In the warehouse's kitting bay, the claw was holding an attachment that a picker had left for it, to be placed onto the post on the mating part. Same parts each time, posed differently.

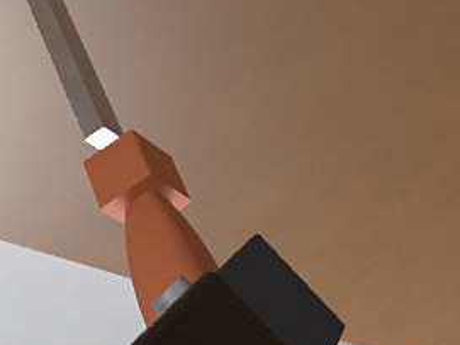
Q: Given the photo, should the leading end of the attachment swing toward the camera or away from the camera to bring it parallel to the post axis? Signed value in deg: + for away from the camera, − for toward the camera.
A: 1
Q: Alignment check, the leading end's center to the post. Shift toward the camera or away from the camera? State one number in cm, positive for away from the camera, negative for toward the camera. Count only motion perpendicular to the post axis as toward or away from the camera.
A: 0.08
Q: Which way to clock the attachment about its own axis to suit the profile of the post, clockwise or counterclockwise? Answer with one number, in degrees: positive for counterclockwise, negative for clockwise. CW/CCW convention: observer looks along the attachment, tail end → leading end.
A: 1
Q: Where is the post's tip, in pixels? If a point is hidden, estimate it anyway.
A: (106, 141)
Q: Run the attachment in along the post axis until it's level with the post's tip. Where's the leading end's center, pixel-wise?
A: (117, 134)
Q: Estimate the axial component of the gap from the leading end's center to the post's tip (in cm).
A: 0.67 cm

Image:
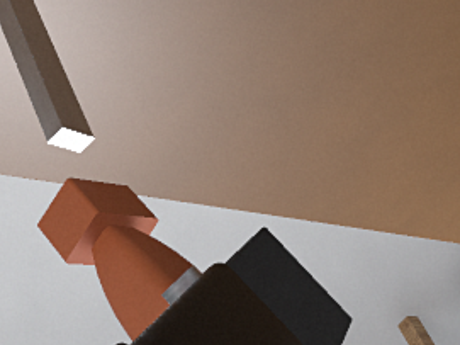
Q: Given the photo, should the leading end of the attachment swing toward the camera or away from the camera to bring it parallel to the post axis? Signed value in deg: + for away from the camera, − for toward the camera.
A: -8
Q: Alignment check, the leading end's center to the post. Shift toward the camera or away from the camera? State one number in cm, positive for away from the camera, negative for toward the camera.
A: -0.29
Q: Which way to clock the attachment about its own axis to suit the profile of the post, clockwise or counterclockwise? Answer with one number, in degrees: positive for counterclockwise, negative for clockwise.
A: -6
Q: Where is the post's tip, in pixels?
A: (71, 140)
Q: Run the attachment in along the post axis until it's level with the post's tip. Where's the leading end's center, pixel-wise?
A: (62, 153)
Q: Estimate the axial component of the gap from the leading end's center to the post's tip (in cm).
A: 1.32 cm

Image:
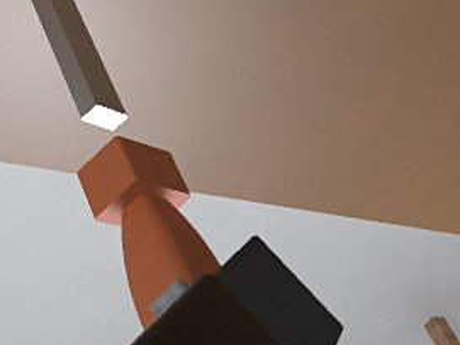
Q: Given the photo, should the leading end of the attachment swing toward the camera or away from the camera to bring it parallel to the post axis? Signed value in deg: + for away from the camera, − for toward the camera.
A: 0
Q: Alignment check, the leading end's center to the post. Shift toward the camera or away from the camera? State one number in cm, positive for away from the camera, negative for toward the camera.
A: 0.00
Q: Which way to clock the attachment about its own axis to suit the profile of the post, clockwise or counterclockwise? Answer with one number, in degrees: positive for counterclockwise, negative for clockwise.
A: 0
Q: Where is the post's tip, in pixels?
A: (105, 117)
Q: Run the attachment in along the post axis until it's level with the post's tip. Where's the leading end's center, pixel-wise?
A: (105, 117)
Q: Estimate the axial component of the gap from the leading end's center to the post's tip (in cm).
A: 1.20 cm

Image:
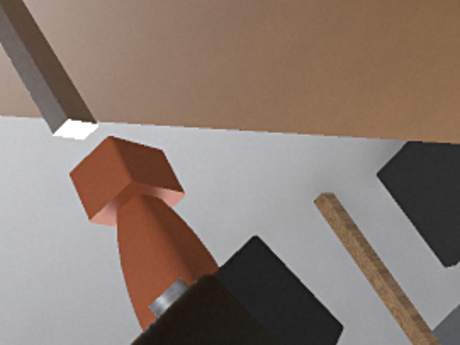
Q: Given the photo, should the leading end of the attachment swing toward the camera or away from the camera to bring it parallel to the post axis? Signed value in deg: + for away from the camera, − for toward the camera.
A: -7
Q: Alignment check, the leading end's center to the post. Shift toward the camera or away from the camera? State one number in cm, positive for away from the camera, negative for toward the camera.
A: 0.18
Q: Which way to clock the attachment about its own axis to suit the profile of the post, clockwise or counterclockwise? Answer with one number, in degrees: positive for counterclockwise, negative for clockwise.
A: 0
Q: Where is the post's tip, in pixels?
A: (76, 129)
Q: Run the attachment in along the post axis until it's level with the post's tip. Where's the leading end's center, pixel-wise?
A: (90, 116)
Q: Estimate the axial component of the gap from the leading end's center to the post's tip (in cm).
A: 1.14 cm

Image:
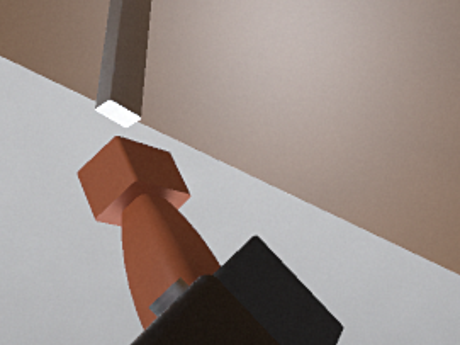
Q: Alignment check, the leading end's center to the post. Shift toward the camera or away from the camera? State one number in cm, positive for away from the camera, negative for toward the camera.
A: 0.31
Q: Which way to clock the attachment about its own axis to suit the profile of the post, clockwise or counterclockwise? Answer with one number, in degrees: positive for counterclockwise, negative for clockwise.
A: 0
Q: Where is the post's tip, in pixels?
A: (118, 114)
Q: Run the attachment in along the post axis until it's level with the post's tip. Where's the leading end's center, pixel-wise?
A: (130, 104)
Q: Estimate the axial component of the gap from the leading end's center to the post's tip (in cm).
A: 1.45 cm

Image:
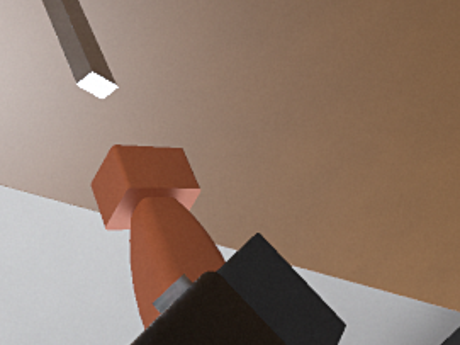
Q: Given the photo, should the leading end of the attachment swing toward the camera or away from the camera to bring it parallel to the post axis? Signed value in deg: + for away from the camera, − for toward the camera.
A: -4
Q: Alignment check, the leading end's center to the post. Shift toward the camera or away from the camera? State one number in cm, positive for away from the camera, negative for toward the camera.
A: 0.51
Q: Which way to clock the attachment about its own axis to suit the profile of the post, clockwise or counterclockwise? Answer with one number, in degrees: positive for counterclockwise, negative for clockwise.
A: -27
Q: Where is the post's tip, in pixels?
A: (97, 85)
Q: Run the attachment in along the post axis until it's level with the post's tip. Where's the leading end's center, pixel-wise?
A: (95, 69)
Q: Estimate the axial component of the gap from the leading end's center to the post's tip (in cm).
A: 2.80 cm

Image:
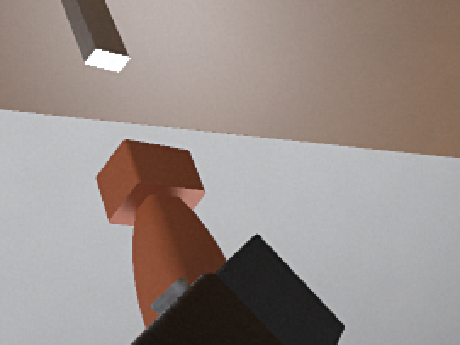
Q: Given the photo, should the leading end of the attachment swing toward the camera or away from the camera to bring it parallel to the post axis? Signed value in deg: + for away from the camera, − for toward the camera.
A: -3
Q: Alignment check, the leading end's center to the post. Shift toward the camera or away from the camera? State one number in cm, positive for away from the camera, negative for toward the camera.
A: -0.21
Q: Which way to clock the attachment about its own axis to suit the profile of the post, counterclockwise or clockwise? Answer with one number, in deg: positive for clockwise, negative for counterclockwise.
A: 3
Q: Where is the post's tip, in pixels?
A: (107, 60)
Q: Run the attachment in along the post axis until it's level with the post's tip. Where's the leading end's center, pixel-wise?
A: (105, 68)
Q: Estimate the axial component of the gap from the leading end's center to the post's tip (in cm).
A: 2.77 cm
